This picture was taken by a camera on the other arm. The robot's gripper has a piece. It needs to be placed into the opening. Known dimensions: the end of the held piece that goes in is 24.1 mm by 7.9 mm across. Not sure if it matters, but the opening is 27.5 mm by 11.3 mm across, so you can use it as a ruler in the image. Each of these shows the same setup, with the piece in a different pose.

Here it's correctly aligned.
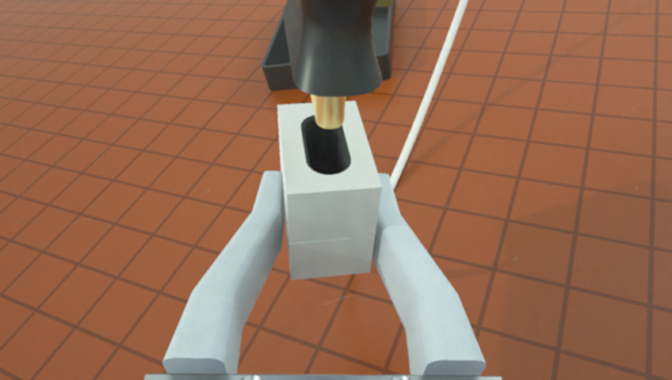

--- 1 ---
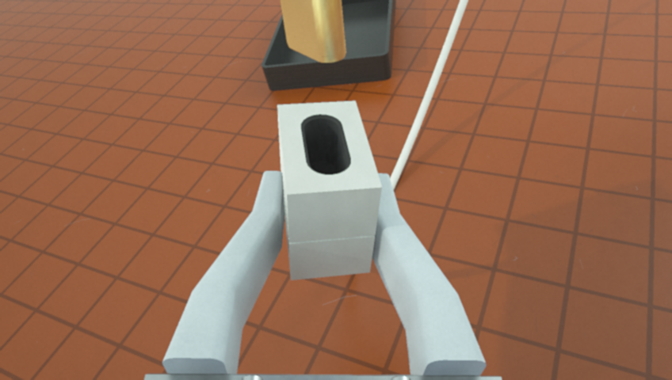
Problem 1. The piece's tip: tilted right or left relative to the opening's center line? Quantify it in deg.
right, 8.0°
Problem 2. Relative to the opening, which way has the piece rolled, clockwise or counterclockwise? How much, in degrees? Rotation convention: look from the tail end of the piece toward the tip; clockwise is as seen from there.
counterclockwise, 24.3°
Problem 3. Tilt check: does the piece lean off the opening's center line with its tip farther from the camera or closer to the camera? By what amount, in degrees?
closer, 9.6°
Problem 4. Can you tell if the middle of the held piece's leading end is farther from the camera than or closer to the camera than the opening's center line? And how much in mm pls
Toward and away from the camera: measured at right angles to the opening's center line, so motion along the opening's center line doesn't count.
farther, 6.0 mm
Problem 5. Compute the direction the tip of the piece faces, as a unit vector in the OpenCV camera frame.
[0.11, 0.82, 0.56]
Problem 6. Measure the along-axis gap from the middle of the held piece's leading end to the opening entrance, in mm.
27.0 mm

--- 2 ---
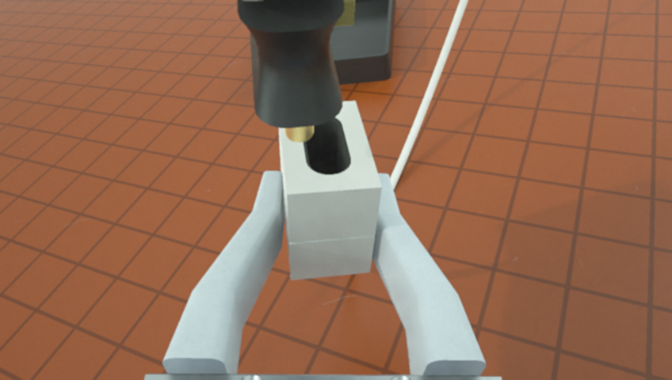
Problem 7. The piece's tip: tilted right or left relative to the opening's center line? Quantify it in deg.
right, 2.3°
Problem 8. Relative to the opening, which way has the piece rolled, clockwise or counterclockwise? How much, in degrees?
0.0°
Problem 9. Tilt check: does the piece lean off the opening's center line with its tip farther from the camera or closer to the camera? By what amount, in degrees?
farther, 7.6°
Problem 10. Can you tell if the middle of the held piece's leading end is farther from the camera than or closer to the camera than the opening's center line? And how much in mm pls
closer, 0.7 mm
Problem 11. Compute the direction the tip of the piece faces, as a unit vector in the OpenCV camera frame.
[0.00, 0.62, 0.78]
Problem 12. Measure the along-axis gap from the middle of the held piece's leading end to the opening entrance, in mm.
10.9 mm

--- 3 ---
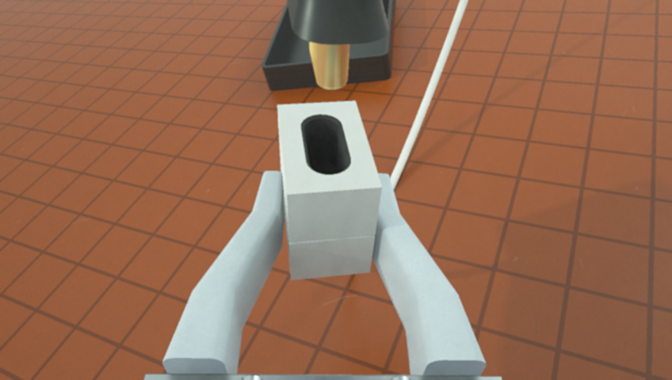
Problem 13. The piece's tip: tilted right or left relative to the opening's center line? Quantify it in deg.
0.0°
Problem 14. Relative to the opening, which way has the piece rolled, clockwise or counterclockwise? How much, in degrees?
0.0°
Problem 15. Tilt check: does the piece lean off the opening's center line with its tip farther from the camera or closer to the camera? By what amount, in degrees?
closer, 0.1°
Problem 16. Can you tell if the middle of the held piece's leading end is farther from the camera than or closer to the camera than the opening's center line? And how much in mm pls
closer, 0.6 mm
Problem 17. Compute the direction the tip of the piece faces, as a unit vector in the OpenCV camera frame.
[-0.04, 0.72, 0.69]
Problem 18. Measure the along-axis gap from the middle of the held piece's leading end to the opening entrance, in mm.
26.2 mm

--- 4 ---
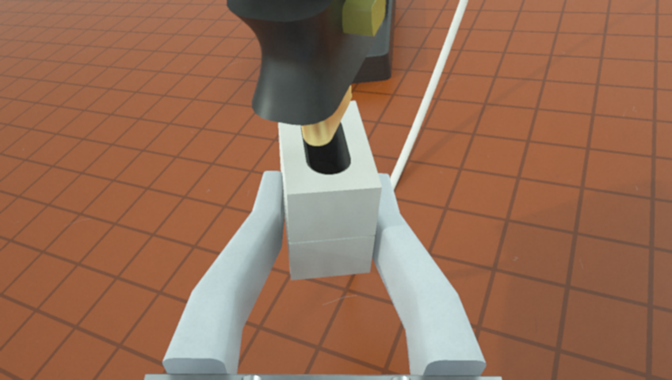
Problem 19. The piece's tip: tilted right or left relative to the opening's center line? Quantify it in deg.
right, 5.8°
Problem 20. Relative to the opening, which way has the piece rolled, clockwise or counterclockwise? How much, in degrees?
clockwise, 28.0°
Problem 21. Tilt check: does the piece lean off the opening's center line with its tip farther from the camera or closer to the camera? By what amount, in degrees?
farther, 4.3°
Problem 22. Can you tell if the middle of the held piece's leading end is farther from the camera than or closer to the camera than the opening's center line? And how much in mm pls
closer, 4.3 mm
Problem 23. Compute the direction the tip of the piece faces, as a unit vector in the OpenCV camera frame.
[0.06, 0.66, 0.75]
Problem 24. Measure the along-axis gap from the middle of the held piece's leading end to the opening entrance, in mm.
12.0 mm

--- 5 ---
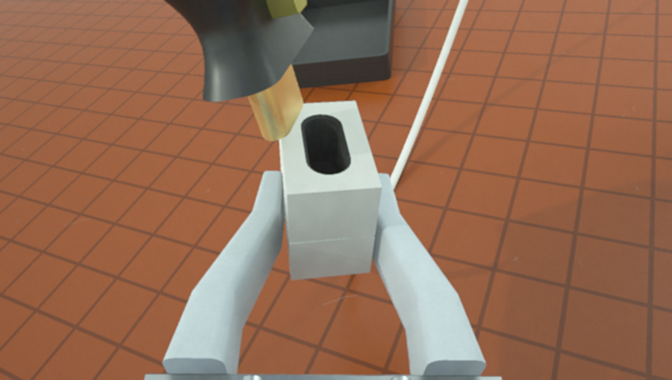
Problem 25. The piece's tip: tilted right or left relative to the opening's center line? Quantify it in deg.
right, 15.6°
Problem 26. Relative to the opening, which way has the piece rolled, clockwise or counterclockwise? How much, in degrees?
clockwise, 17.8°
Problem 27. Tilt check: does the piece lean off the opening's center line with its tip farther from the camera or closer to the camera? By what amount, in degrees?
closer, 11.1°
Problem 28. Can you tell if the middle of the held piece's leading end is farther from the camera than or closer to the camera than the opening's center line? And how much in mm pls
farther, 1.2 mm
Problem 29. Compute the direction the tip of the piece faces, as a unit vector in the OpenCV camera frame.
[0.24, 0.81, 0.54]
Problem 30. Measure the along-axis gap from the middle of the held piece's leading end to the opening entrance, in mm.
7.0 mm

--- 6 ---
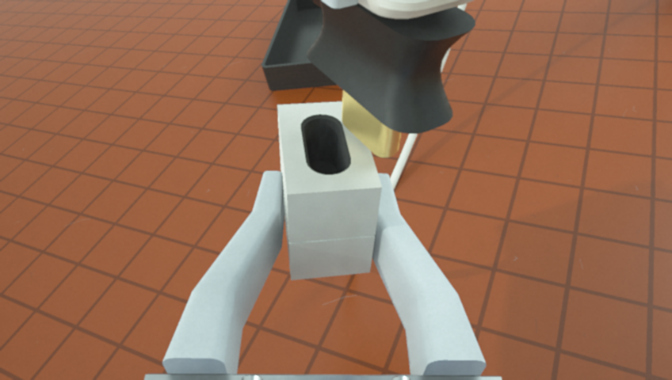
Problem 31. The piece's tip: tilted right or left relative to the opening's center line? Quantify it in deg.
0.0°
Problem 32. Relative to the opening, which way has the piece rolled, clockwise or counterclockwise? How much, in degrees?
counterclockwise, 24.5°
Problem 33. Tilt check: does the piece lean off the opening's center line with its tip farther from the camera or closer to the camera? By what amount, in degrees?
0.0°
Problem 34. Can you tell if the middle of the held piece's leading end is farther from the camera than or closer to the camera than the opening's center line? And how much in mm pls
farther, 2.9 mm
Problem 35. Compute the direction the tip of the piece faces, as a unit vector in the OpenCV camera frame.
[-0.04, 0.72, 0.70]
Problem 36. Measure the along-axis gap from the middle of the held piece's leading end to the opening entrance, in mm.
1.4 mm

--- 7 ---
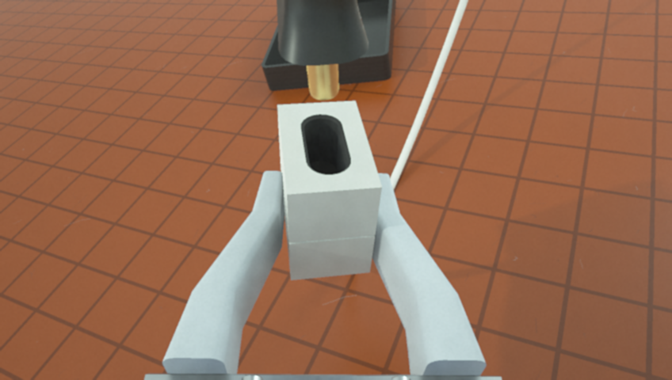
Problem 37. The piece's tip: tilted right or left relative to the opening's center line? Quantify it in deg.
right, 3.9°
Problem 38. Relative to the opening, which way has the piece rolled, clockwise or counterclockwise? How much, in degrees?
clockwise, 2.4°
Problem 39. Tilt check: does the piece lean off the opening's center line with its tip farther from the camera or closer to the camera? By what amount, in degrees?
farther, 2.3°
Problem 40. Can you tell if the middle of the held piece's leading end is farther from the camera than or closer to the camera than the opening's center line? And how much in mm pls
farther, 5.1 mm
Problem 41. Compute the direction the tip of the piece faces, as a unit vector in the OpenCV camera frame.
[0.03, 0.69, 0.72]
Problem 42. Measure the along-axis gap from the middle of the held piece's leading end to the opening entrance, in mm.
19.7 mm
